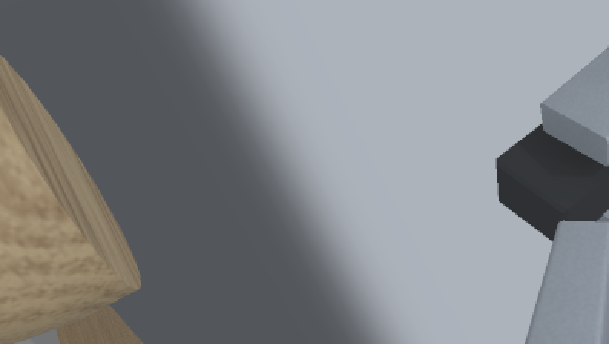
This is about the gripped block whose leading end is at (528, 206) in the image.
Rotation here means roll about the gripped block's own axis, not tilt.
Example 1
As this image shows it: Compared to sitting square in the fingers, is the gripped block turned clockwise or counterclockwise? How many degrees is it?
Clockwise, 8°

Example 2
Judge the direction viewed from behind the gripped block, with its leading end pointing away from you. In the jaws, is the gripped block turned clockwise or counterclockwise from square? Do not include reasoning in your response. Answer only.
Counterclockwise

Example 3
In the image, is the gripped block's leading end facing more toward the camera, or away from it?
Toward

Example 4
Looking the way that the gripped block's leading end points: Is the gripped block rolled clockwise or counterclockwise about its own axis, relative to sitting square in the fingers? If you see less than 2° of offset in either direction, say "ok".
Counterclockwise
